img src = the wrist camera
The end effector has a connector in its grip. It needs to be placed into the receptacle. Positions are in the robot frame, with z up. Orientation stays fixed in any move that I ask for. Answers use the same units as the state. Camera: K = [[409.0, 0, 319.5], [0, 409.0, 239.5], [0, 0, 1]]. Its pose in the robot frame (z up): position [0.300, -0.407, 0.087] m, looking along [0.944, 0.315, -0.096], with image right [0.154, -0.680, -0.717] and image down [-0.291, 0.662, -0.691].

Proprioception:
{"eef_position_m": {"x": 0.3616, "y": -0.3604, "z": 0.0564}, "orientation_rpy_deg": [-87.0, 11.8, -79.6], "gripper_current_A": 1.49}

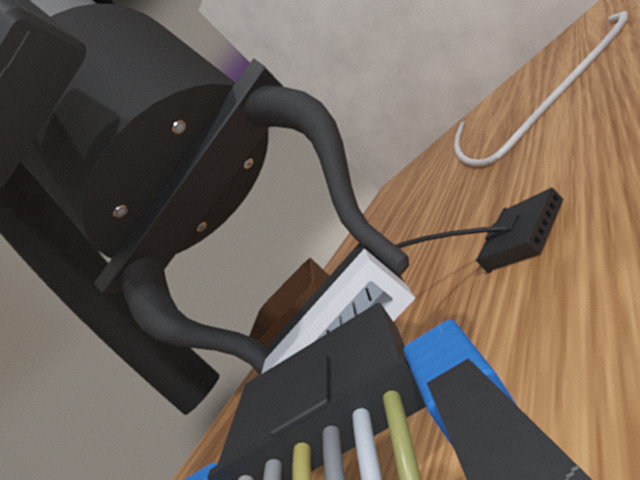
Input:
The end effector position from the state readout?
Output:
{"x": 0.3616, "y": -0.3604, "z": 0.0564}
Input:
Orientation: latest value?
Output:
[-87.0, 11.8, -79.6]
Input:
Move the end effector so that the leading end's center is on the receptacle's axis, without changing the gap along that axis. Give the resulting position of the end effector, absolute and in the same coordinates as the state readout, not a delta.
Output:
{"x": 0.3619, "y": -0.3606, "z": 0.0503}
